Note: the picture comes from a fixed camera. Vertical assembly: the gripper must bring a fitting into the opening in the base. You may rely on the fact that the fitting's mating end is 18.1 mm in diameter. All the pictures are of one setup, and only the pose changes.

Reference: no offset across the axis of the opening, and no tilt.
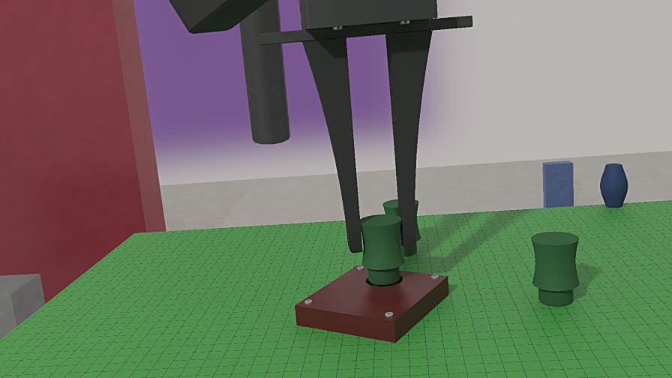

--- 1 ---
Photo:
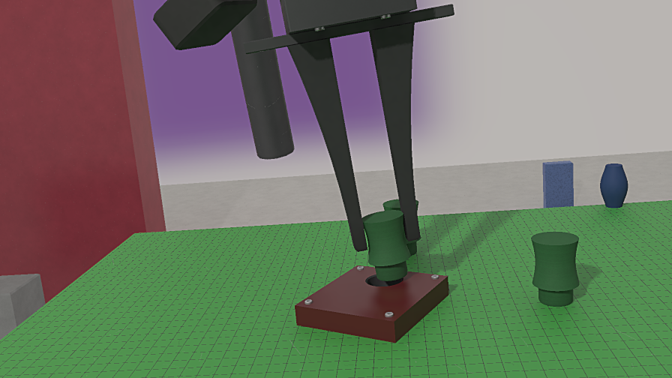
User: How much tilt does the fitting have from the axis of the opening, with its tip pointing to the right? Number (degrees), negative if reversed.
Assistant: +6
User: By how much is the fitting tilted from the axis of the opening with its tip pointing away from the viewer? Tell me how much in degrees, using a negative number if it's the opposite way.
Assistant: -1
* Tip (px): (392, 275)
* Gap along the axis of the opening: 2.2 mm

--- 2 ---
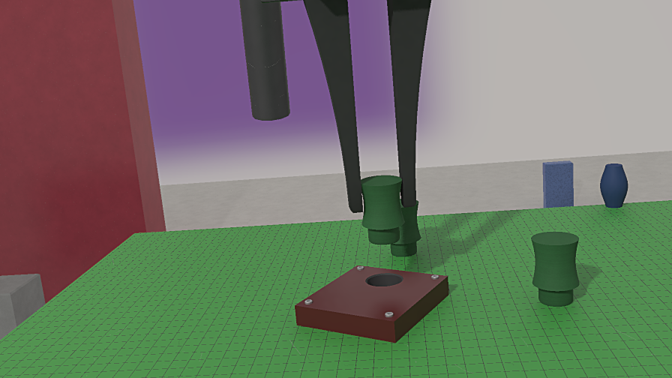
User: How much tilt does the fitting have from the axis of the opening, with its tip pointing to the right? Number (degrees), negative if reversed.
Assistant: 0
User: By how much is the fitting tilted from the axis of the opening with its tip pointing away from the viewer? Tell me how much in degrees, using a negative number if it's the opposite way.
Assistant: +2
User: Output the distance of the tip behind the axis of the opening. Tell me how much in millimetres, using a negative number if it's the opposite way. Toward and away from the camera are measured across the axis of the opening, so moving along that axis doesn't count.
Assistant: +6.8
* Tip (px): (384, 239)
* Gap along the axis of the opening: 21.7 mm

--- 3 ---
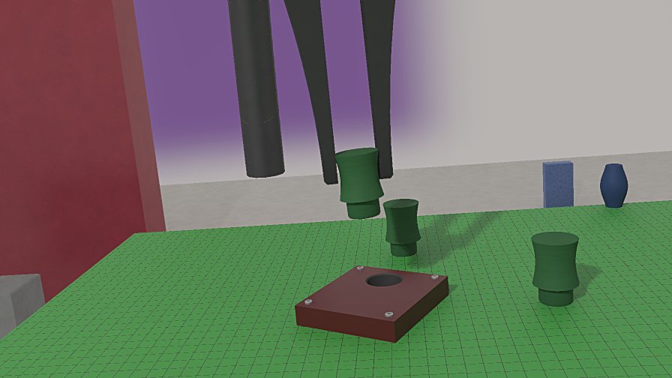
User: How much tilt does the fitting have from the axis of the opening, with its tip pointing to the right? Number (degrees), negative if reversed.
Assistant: +3
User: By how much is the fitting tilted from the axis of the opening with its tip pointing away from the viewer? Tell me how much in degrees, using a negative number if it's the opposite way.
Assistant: -1
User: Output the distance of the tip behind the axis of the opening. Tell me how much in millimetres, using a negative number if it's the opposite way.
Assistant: -8.1
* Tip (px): (364, 215)
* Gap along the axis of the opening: 41.3 mm

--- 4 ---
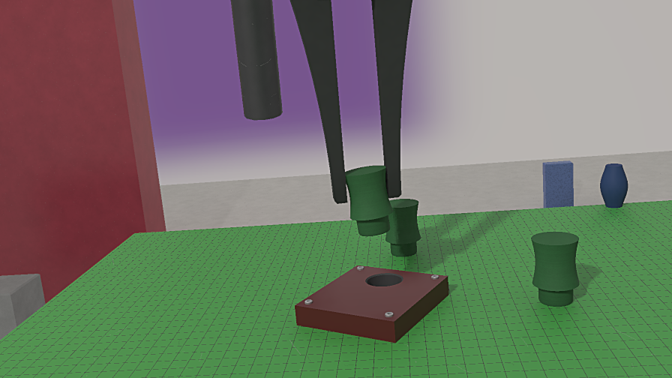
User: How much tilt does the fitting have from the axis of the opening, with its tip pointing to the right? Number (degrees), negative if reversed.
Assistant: +5
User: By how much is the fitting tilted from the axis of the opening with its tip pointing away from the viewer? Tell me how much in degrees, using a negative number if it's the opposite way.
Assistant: -1
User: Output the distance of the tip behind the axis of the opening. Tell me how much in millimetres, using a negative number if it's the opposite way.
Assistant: -2.8
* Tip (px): (374, 231)
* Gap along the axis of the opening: 29.8 mm

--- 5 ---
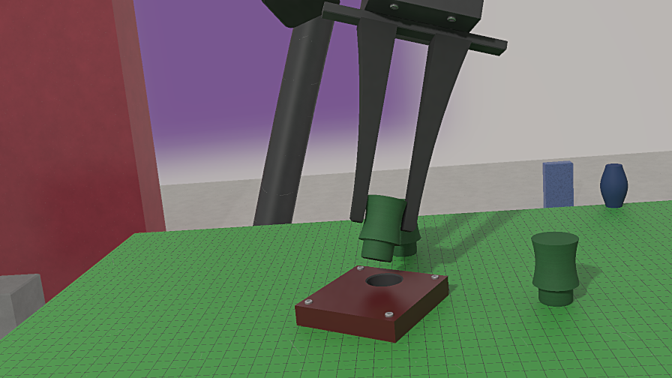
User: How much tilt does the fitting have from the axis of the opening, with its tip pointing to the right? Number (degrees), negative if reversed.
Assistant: -14
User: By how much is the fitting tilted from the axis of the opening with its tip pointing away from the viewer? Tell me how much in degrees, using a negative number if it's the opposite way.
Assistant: -22
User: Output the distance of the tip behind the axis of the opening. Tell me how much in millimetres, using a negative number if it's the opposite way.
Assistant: +0.8
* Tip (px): (376, 259)
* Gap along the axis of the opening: 12.1 mm

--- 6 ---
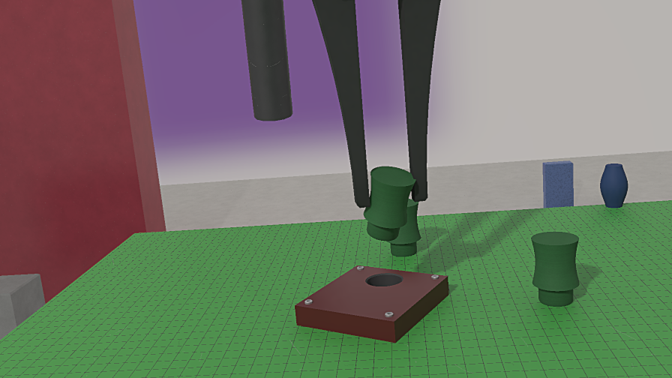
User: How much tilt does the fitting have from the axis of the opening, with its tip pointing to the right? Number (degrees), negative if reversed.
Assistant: -13
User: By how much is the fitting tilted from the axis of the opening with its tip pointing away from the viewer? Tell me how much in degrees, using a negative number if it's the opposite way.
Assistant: +13
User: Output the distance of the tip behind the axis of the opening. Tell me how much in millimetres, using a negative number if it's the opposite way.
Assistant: -5.7
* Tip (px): (382, 233)
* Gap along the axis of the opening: 29.6 mm

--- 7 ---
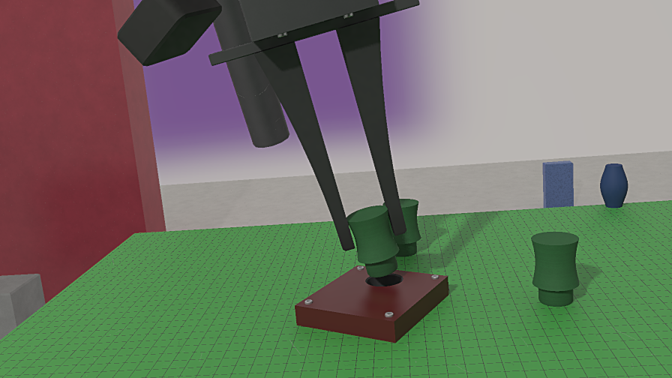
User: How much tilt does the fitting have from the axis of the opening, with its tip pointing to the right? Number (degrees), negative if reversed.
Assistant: +11
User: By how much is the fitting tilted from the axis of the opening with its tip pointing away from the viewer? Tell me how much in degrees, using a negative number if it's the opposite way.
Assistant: +2
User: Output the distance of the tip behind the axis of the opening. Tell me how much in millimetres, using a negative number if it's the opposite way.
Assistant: +0.4
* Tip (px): (383, 270)
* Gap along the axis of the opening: 5.4 mm
